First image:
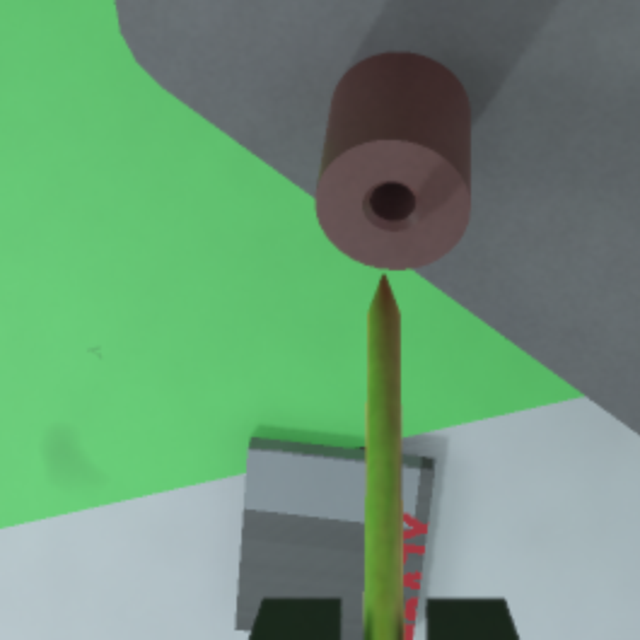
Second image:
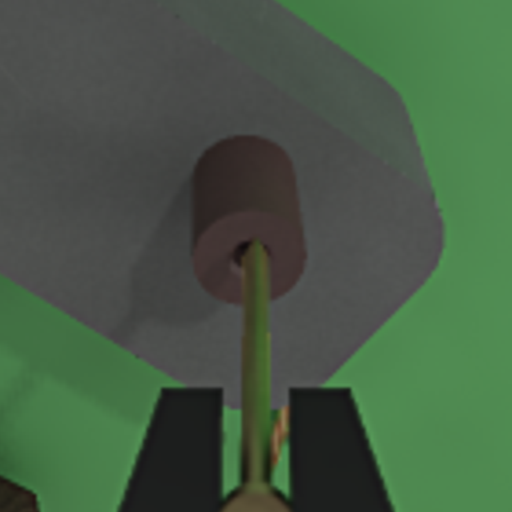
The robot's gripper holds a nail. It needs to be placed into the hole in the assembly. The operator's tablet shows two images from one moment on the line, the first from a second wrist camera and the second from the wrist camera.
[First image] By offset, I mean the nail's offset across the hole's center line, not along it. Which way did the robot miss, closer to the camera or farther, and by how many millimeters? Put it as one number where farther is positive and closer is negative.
+5 mm

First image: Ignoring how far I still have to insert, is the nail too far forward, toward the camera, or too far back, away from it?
It's too far back.

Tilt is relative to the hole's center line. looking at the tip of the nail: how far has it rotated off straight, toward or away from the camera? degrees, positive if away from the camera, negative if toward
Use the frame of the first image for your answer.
-7.5°

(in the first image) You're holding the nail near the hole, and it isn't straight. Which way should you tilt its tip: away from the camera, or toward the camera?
away

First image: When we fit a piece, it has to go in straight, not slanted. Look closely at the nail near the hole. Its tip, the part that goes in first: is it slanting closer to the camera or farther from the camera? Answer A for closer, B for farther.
A

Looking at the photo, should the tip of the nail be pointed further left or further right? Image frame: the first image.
It should be pointed further right.

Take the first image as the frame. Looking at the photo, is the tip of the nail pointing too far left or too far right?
It's pointing too far left.

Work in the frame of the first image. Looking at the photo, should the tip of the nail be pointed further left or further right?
It should be pointed further right.
